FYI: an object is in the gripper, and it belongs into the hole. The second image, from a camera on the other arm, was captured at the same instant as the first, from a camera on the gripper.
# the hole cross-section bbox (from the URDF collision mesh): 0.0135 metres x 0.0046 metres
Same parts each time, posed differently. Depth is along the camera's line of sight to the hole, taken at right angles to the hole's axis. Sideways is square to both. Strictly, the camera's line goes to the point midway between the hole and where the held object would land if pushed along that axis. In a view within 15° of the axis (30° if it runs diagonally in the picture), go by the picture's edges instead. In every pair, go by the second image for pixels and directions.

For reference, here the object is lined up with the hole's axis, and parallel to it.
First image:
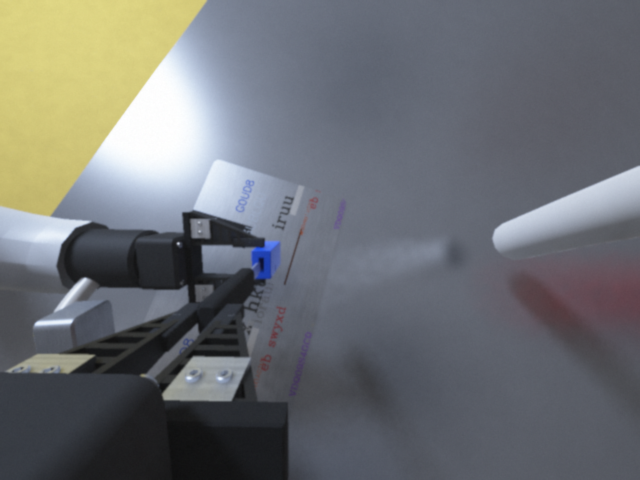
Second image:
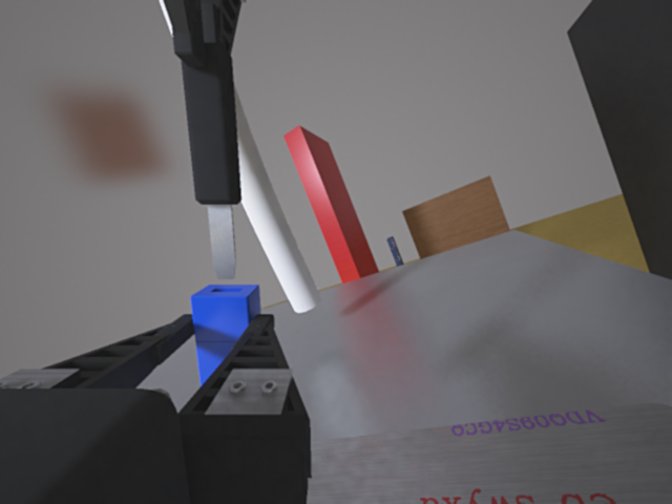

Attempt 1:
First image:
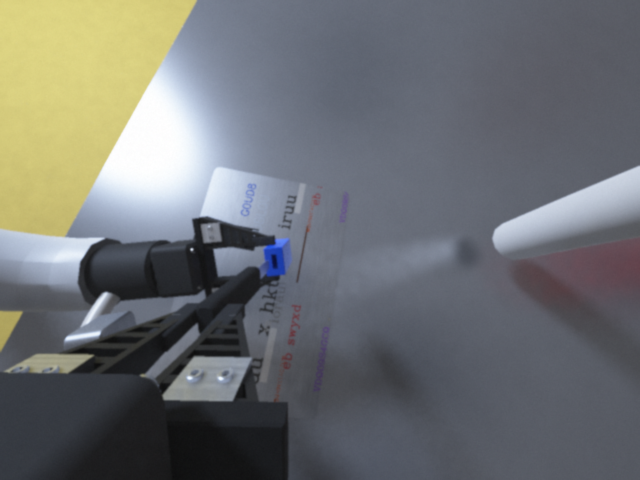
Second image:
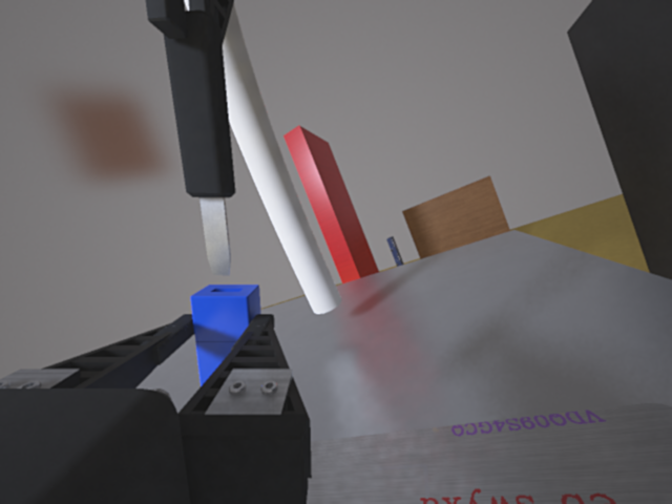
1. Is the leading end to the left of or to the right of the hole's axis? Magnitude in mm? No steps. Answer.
1.8 mm left
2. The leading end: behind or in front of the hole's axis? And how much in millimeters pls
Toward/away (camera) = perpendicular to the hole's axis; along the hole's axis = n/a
3.2 mm in front
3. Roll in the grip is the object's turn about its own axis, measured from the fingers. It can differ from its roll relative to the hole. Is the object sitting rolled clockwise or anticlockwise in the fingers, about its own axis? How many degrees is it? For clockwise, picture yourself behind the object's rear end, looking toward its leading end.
0.1° anticlockwise
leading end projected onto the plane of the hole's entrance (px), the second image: (222, 292)
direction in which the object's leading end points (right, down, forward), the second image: [-0.02, 0.96, 0.27]

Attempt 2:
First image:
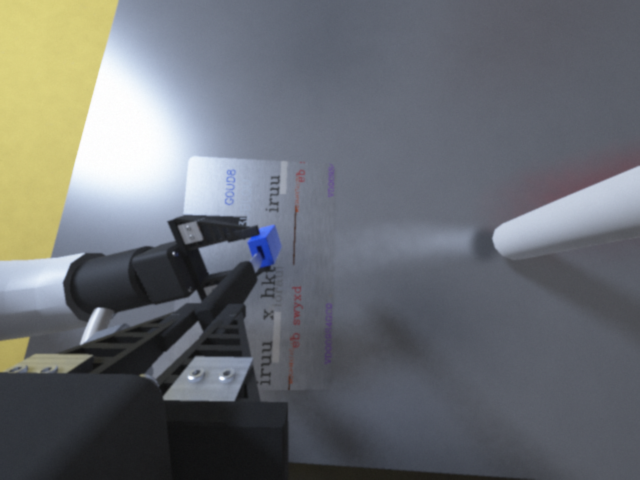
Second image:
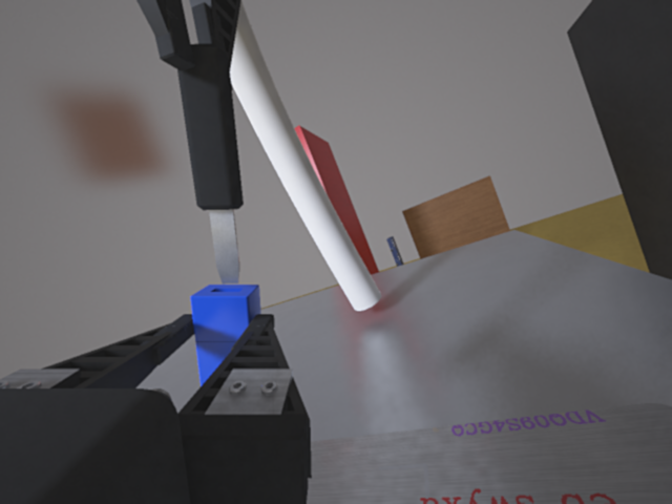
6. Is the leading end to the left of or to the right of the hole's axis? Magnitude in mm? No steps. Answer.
1.7 mm right
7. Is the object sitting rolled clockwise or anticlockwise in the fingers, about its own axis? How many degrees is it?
15.5° anticlockwise
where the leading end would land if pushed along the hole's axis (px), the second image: (231, 289)
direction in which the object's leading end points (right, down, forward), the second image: [0.02, 0.98, 0.22]

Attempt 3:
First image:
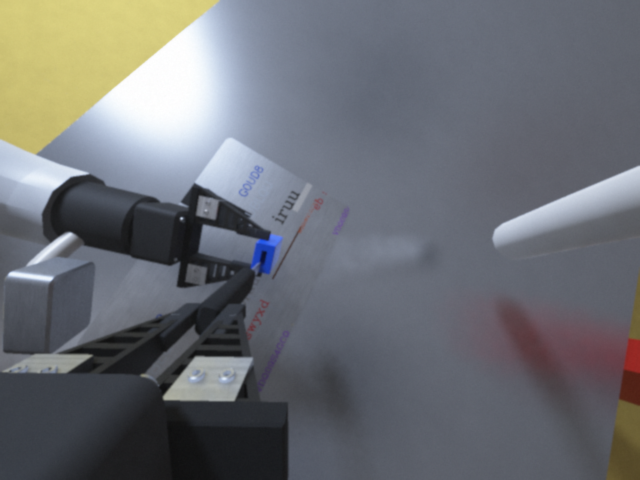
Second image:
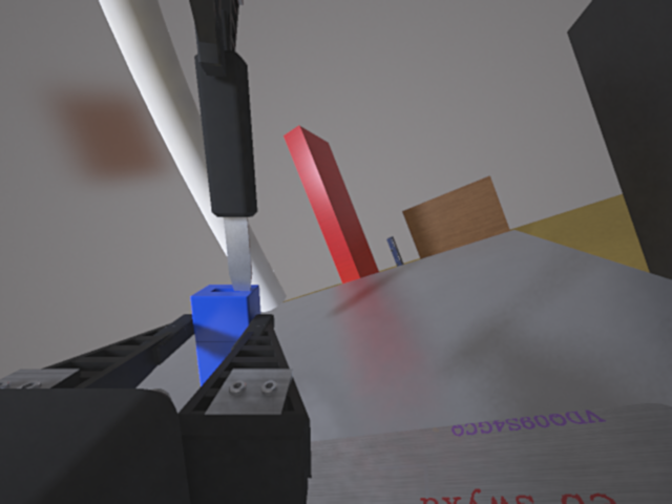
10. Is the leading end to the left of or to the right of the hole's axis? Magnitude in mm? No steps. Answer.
6.5 mm right
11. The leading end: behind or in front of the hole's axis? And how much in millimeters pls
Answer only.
4.4 mm in front
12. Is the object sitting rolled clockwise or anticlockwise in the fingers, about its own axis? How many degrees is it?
14.9° clockwise
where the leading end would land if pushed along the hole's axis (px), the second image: (242, 291)
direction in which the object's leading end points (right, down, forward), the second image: [0.00, 0.98, 0.22]

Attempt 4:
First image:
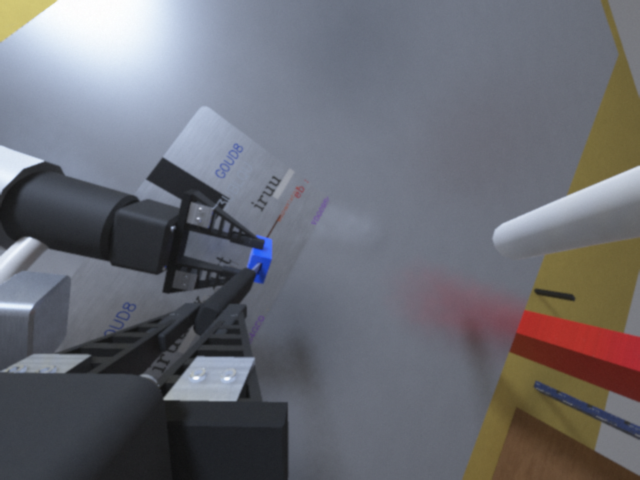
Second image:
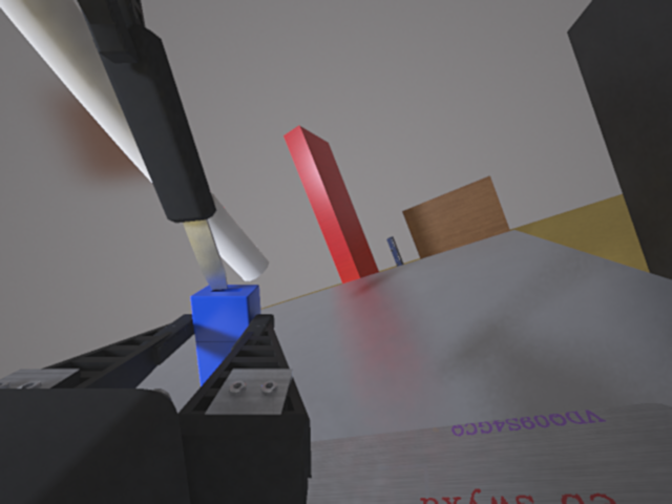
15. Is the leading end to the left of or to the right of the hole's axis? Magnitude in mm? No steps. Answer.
3.0 mm left
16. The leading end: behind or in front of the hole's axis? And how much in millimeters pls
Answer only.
1.5 mm behind
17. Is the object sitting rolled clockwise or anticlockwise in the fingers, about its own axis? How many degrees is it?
22.1° clockwise
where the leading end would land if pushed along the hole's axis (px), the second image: (220, 289)
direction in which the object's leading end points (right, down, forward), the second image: [0.11, 0.90, 0.41]

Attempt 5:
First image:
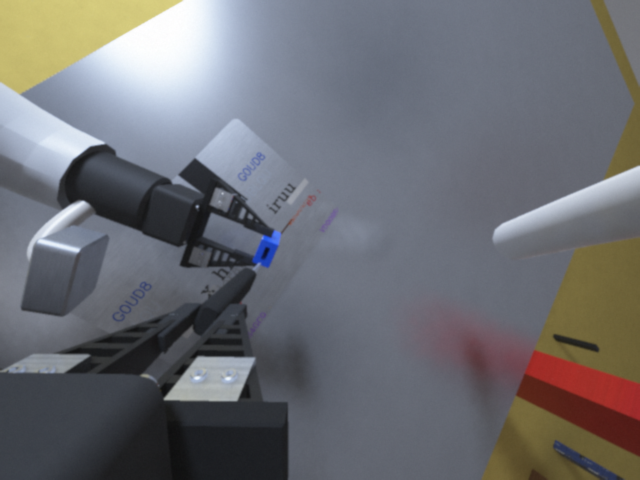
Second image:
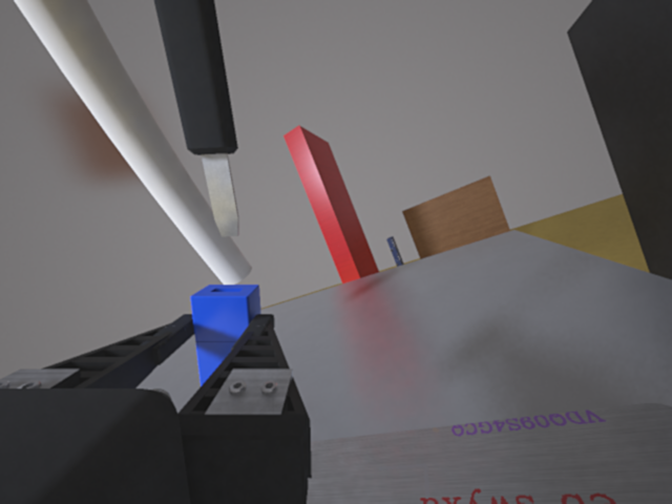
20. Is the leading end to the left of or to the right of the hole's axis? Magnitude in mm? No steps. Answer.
3.2 mm right
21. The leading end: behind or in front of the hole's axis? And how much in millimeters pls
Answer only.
2.5 mm in front
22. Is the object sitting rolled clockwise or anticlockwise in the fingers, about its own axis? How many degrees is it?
24.4° clockwise
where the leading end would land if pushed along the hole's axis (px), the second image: (234, 290)
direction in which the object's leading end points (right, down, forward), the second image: [0.04, 0.94, 0.33]
